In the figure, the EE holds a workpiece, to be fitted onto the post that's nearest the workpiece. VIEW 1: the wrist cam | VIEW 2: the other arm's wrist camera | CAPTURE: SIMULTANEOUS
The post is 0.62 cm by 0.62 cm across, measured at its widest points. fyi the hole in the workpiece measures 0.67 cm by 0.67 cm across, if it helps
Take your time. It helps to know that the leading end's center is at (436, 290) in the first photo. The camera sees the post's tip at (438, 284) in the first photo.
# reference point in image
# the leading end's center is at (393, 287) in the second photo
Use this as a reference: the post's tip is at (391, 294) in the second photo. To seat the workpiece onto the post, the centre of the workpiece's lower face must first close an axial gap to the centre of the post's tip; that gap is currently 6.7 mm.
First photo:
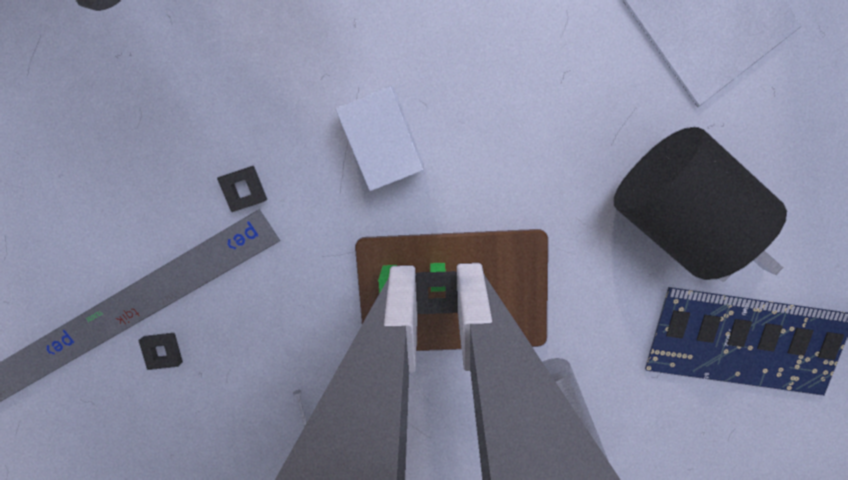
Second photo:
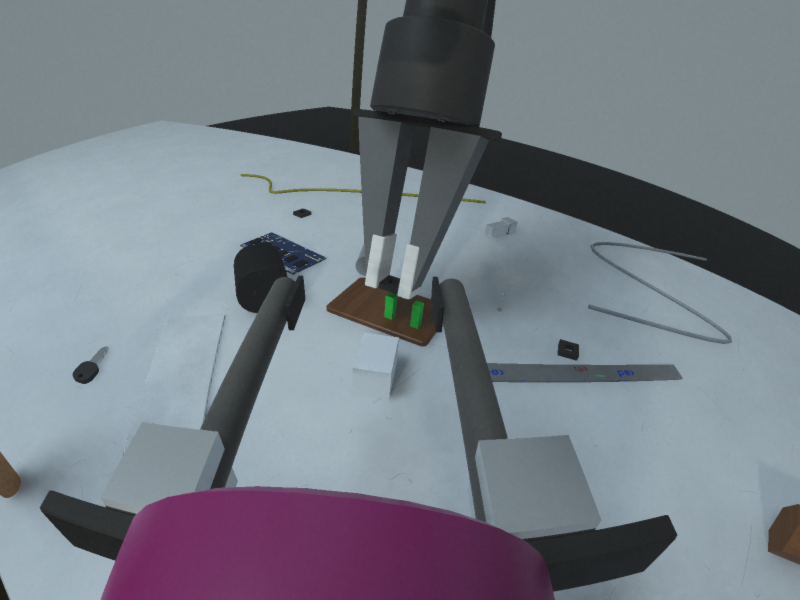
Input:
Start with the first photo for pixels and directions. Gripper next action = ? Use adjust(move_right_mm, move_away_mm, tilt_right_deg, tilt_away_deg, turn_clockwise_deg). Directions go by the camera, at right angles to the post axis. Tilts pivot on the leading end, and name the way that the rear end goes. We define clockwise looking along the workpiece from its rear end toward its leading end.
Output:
adjust(0.8, -0.1, 0, -5, -1)
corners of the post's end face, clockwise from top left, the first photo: (430, 277), (445, 276), (446, 291), (431, 291)
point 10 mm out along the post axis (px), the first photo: (438, 293)
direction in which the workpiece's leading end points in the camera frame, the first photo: [0.03, -0.33, 0.94]
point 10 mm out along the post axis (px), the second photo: (392, 283)
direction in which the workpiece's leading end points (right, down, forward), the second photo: [-0.12, 0.87, 0.49]
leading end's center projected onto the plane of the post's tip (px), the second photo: (392, 295)
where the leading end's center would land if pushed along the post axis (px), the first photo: (436, 284)
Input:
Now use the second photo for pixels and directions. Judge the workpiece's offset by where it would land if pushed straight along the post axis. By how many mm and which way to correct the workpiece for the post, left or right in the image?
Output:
0.8 mm left
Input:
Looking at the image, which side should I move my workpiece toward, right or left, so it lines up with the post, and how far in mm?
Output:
Left, 0.8 mm
